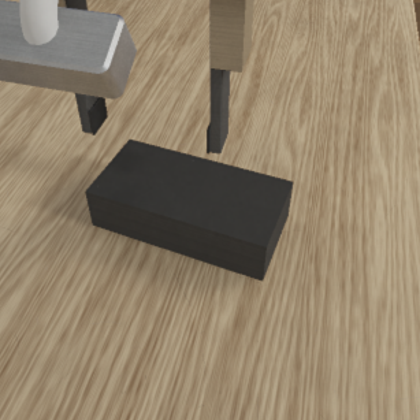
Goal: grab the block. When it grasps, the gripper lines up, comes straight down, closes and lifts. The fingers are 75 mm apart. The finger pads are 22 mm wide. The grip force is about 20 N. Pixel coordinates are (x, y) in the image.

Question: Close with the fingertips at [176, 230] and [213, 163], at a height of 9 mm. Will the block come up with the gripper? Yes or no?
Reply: No
